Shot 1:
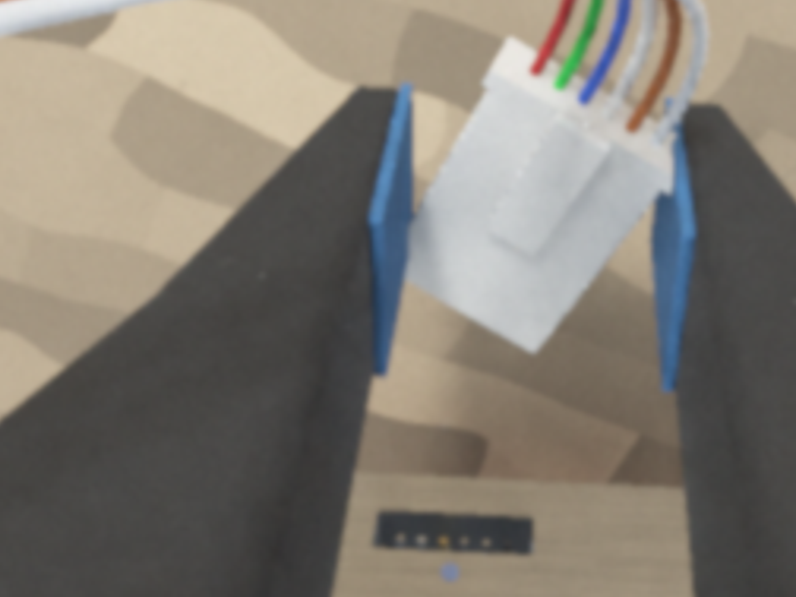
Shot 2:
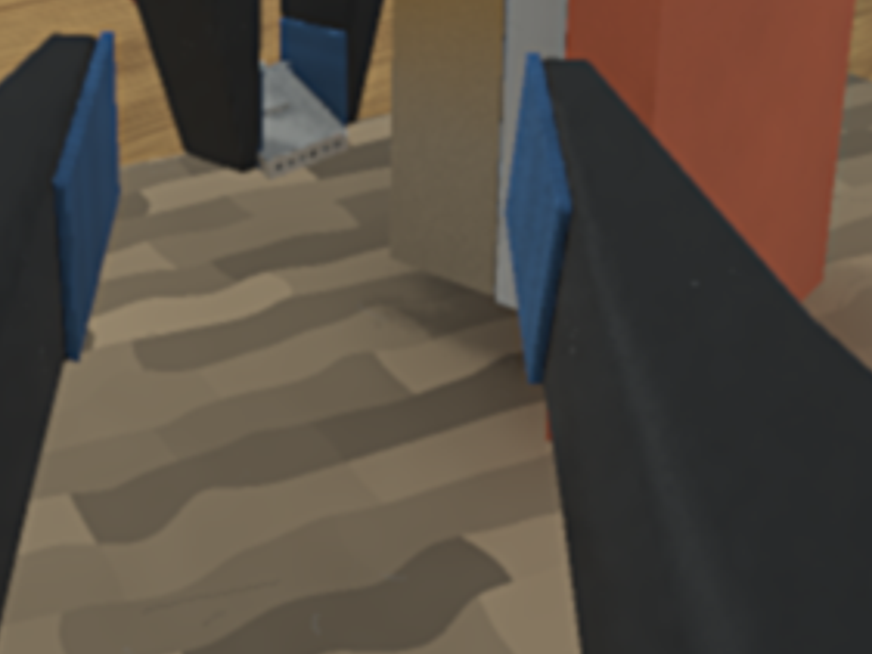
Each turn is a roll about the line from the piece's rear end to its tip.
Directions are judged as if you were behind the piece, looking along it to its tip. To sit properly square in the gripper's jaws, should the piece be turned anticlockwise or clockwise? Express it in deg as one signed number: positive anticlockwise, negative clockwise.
16

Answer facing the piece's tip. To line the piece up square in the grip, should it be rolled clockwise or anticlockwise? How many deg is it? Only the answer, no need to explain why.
clockwise, 16°
